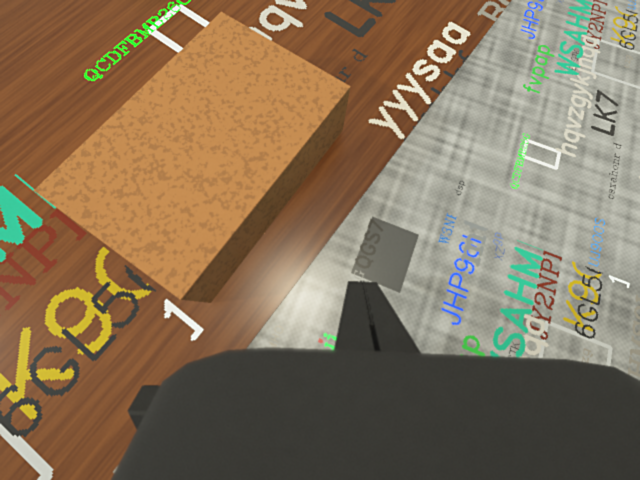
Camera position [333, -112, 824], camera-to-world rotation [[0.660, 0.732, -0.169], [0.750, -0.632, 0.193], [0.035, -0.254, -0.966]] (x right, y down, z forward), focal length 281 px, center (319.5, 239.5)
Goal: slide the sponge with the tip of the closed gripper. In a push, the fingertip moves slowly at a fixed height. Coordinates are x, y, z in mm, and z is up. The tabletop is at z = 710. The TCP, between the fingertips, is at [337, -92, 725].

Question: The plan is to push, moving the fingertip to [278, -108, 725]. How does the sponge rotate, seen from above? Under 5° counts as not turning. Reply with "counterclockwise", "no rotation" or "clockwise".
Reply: clockwise
